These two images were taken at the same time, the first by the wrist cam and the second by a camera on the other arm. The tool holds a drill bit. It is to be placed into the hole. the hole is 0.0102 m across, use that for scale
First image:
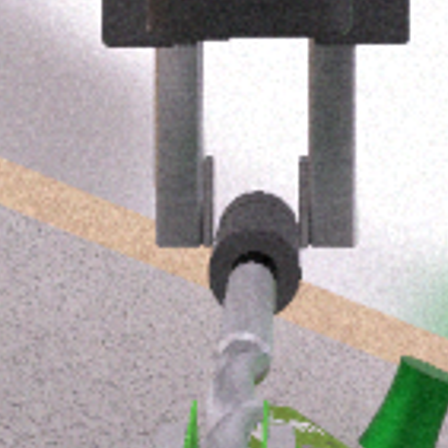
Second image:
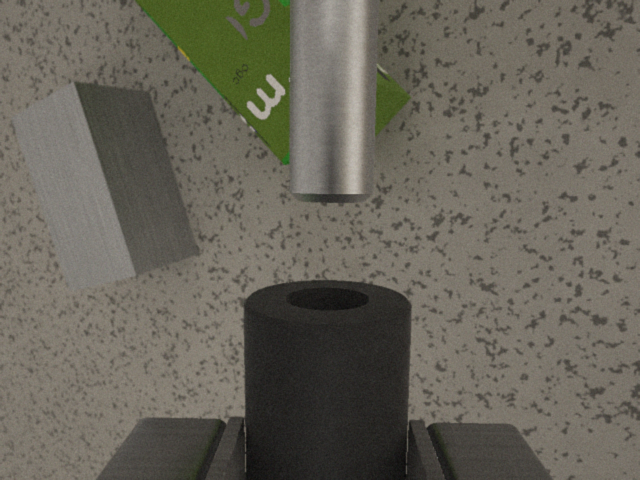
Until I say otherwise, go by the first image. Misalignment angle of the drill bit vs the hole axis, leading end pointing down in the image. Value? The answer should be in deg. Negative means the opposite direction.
-0.2
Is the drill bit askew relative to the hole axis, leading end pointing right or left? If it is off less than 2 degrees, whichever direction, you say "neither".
neither
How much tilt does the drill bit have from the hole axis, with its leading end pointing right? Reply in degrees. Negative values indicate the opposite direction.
0.3
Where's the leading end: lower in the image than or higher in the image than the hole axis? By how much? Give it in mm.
1 mm higher
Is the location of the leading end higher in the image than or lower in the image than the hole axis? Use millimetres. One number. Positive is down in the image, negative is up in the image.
-1
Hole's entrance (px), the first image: (254, 274)
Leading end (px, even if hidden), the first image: (251, 284)
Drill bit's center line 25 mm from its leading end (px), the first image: (247, 320)
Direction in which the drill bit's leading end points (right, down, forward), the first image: [0.04, -0.11, 0.99]
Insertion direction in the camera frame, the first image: [0.04, -0.11, 0.99]
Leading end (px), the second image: (331, 201)
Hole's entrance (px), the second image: (327, 297)
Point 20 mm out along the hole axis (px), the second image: (329, 127)
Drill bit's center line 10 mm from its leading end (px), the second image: (332, 111)
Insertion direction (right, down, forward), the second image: [-0.01, 0.99, 0.14]
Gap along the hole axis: 12 mm
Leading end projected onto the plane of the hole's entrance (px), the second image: (329, 299)
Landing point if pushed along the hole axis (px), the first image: (252, 270)
